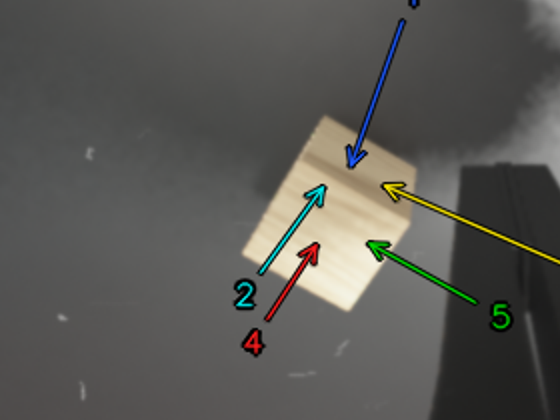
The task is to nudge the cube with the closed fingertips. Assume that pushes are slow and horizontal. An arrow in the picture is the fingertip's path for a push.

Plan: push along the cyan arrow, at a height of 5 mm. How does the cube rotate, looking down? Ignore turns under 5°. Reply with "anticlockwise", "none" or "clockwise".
clockwise
